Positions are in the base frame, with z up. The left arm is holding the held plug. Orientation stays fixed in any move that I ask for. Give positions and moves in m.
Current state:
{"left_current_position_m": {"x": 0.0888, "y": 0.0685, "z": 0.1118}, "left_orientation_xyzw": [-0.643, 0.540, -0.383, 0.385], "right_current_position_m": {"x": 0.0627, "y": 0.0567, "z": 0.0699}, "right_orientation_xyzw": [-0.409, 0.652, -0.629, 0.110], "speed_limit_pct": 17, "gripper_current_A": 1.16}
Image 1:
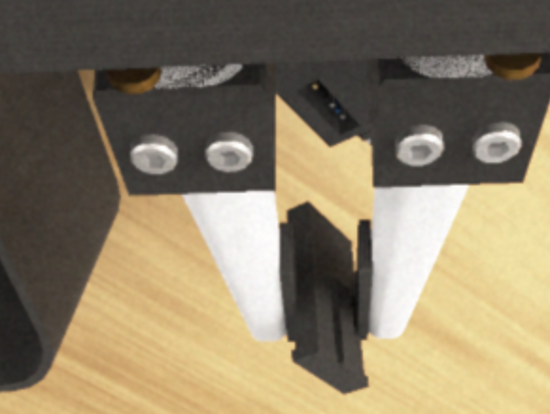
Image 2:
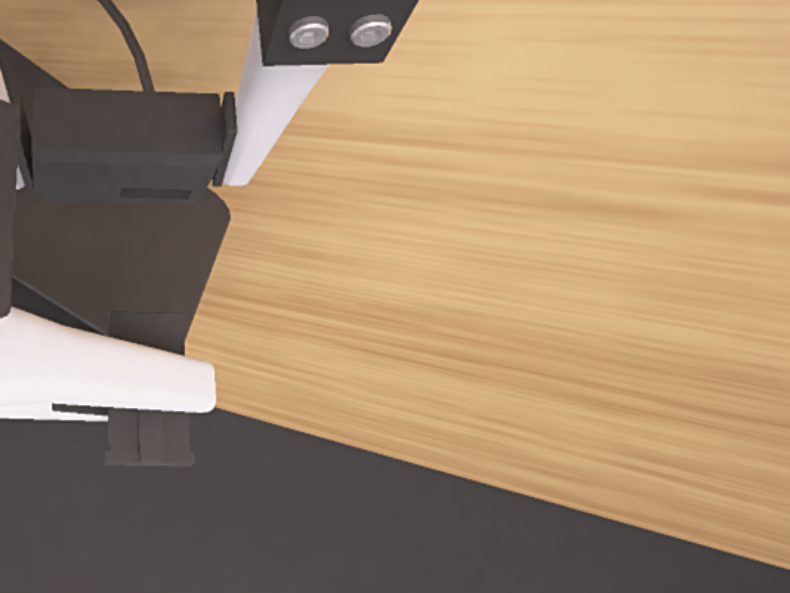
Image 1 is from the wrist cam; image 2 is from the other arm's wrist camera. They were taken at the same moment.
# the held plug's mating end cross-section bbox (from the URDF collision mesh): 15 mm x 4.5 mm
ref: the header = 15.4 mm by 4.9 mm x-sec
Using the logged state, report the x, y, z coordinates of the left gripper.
{"x": 0.0888, "y": 0.0685, "z": 0.1118}
